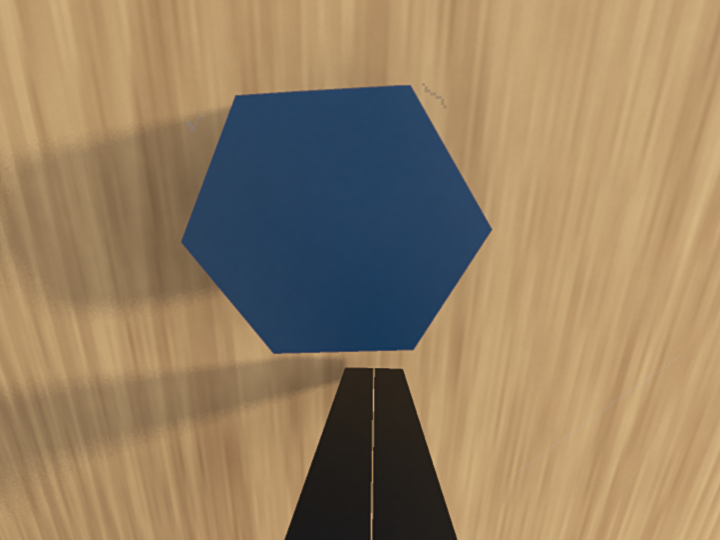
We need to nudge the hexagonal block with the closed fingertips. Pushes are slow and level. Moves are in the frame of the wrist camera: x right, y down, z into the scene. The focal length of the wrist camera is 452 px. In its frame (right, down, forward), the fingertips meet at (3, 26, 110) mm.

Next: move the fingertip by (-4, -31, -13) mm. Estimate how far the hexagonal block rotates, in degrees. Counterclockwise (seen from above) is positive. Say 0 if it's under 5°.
0
